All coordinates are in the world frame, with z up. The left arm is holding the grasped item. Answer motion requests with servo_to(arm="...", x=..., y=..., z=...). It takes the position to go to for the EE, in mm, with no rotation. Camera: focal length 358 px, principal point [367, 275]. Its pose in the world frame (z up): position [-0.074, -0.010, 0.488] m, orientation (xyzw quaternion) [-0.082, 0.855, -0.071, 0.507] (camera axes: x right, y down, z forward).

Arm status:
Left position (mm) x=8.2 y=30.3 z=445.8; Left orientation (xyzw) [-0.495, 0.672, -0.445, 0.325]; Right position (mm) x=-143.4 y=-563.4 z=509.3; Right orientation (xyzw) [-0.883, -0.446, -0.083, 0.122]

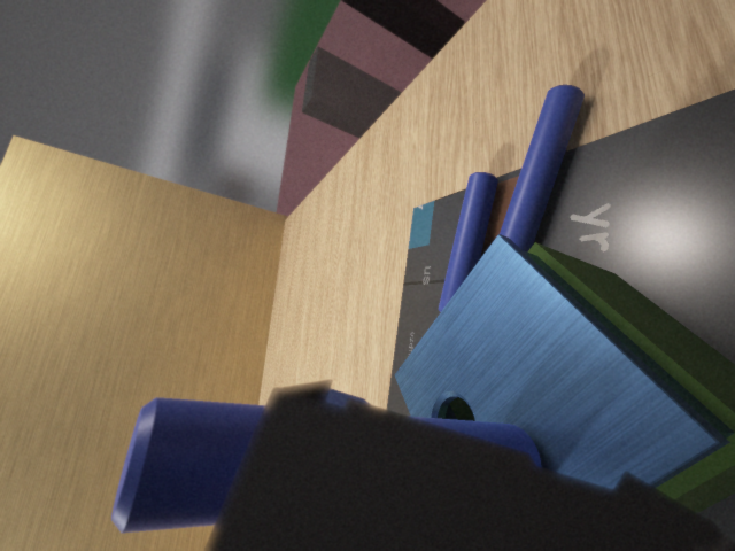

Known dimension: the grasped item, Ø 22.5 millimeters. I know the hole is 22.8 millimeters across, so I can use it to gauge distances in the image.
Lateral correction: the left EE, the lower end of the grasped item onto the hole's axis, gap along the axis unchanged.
servo_to(arm="left", x=40.8, y=32.6, z=445.8)
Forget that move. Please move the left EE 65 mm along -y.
servo_to(arm="left", x=8.2, y=-34.7, z=445.8)
